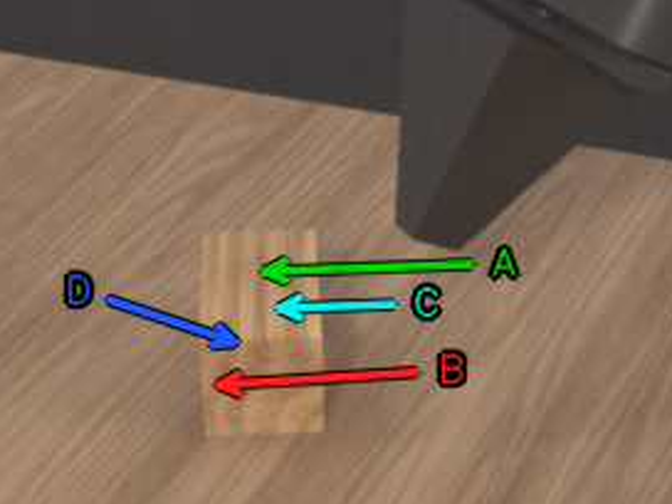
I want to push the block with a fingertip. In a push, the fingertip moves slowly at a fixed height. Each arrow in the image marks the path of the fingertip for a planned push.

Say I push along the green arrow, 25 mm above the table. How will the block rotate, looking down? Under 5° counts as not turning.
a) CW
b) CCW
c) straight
b
